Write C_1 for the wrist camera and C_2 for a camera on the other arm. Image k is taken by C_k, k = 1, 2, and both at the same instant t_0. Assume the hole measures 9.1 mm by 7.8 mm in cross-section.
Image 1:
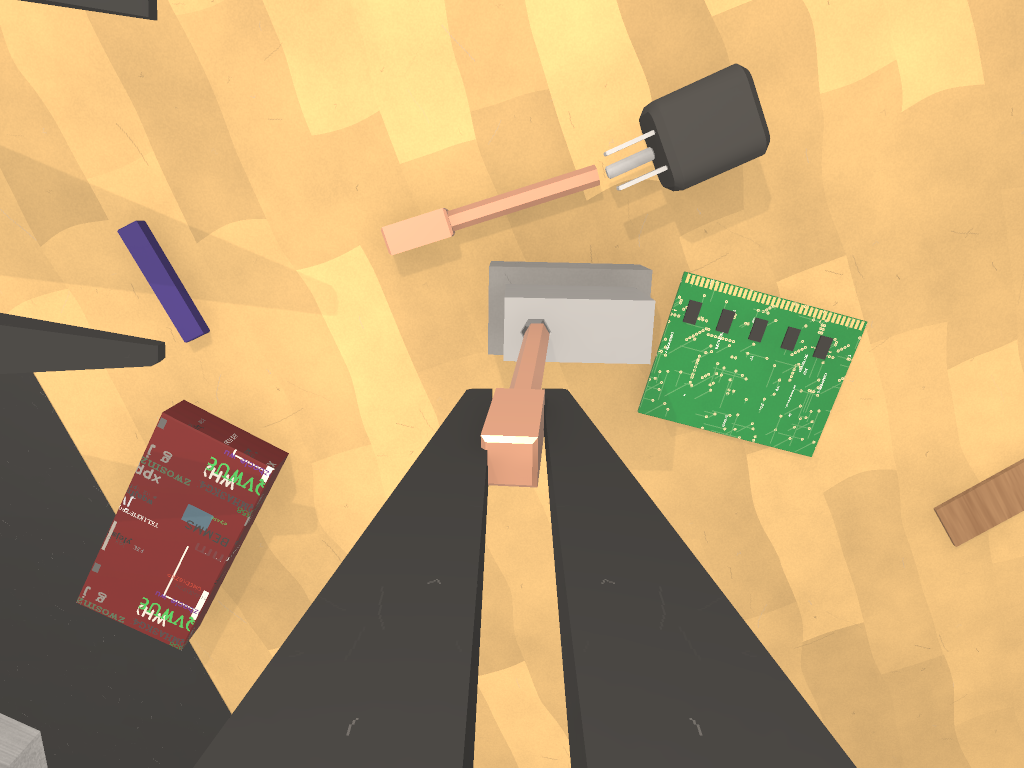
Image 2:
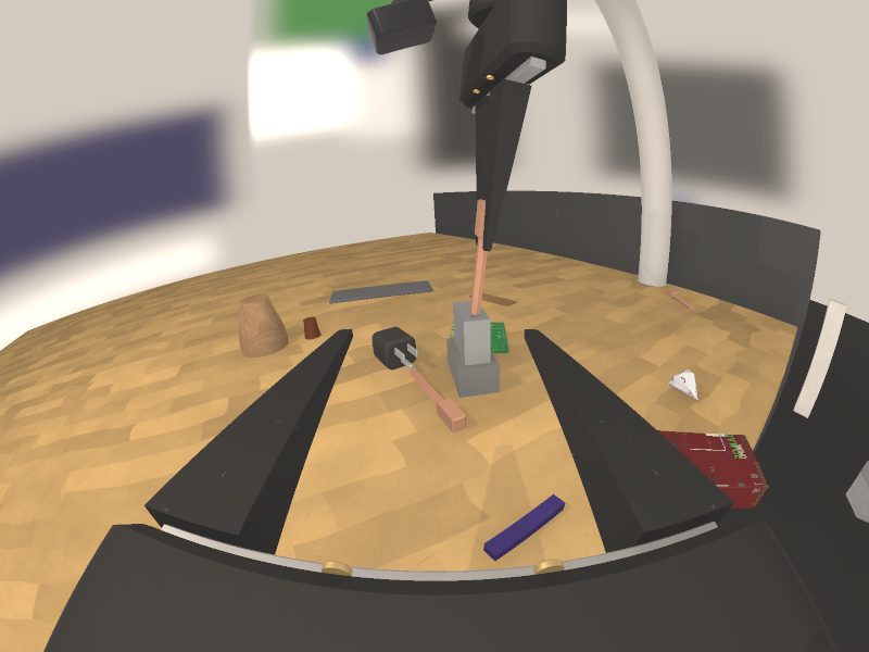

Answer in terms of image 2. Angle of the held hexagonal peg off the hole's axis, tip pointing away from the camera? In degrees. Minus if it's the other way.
4
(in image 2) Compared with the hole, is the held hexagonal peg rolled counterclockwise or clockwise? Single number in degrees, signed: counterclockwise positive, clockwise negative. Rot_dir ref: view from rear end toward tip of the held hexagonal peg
1
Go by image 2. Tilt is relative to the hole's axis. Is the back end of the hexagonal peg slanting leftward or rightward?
It slants rightward.
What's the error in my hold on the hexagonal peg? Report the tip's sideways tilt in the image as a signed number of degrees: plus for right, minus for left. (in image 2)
-8°
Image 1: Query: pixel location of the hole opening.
(535, 332)
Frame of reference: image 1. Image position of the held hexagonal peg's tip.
(537, 333)
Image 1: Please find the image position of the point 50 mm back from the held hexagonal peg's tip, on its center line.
(523, 395)
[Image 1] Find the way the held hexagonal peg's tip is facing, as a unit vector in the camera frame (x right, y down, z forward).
[0.10, -0.37, 0.92]
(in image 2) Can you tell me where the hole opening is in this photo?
(475, 315)
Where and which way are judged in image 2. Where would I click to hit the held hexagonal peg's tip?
(474, 312)
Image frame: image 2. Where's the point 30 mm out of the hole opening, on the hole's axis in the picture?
(474, 277)
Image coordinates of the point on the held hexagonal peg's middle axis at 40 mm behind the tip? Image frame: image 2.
(481, 261)
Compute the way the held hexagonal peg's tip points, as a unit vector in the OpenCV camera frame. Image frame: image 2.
[-0.07, 0.89, 0.45]
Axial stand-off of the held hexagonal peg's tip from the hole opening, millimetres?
2.4 mm
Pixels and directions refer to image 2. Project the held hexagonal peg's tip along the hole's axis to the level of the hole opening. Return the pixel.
(474, 315)
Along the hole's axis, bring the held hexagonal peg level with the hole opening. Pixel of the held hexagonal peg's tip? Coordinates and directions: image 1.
(536, 332)
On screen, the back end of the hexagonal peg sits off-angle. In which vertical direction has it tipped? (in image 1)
Down
